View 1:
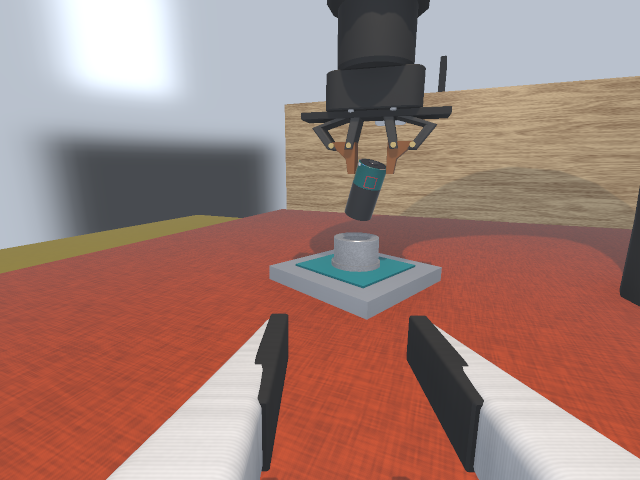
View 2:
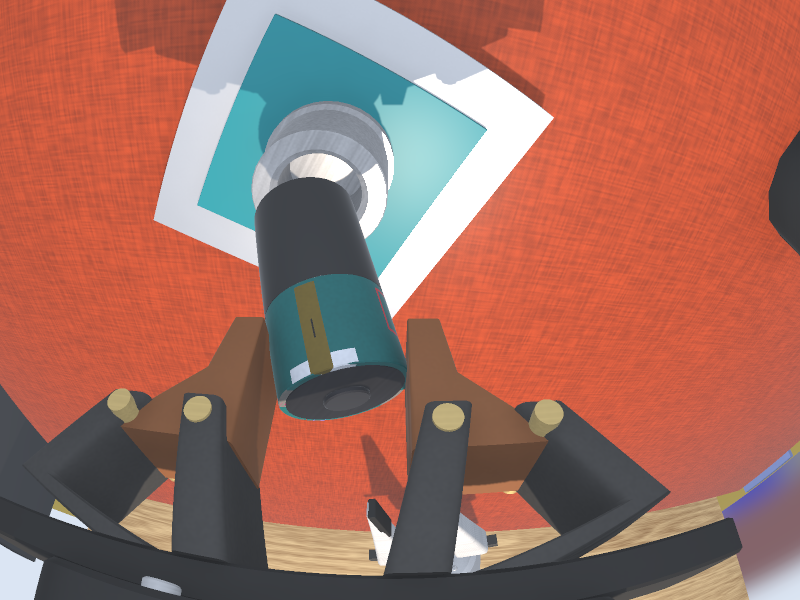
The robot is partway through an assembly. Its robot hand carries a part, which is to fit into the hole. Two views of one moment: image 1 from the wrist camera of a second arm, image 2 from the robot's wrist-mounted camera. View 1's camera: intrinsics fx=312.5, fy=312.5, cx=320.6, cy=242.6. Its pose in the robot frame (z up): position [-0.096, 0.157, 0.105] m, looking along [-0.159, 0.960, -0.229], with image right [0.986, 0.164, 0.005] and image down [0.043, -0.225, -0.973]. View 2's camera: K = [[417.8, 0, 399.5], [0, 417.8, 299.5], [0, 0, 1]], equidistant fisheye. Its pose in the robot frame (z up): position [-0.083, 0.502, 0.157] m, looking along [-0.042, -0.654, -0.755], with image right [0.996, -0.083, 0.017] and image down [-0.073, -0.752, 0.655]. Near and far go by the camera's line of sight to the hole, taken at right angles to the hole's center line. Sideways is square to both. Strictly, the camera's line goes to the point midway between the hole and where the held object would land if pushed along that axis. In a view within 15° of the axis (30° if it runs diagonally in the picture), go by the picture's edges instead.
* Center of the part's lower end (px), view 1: [357, 214]
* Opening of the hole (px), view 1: [356, 236]
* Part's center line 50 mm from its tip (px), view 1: [373, 163]
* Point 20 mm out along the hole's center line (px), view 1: [357, 215]
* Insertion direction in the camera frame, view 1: [-0.01, 0.97, 0.23]
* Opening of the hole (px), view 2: [317, 196]
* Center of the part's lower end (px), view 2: [304, 216]
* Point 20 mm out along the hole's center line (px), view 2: [306, 230]
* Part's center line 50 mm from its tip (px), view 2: [346, 395]
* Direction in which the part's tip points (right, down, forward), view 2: [-0.29, -0.80, 0.53]
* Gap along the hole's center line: 20 mm
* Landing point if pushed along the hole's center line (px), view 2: [316, 182]
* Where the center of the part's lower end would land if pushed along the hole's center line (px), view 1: [357, 235]

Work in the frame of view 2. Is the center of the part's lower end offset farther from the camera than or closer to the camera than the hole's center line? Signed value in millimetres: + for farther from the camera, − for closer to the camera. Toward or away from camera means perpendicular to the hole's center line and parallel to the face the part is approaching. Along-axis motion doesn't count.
-4

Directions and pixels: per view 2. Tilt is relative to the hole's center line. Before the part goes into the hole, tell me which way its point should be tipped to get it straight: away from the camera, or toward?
Away

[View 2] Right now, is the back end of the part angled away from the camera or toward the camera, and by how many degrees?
Away from the camera, 8 degrees

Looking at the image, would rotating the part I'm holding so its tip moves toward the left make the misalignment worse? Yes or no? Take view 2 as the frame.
Yes

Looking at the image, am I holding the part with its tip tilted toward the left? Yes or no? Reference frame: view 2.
Yes

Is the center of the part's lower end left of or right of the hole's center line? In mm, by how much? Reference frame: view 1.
Right, 1 mm

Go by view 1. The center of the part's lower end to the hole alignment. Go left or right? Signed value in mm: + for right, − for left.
-1

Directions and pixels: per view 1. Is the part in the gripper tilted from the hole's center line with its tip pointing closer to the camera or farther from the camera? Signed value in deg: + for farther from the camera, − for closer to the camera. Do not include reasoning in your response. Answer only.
17

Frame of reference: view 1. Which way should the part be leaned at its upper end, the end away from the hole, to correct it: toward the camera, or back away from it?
Back away from it
